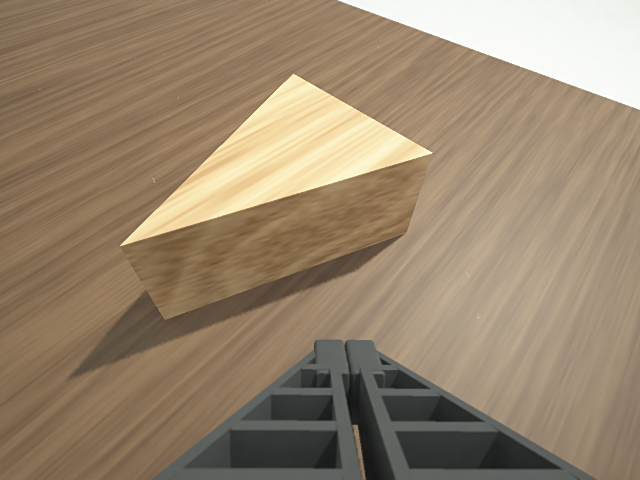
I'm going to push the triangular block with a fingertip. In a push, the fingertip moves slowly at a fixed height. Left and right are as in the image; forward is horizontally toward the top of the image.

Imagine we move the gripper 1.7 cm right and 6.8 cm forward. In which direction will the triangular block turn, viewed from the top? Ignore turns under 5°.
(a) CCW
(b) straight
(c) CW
a
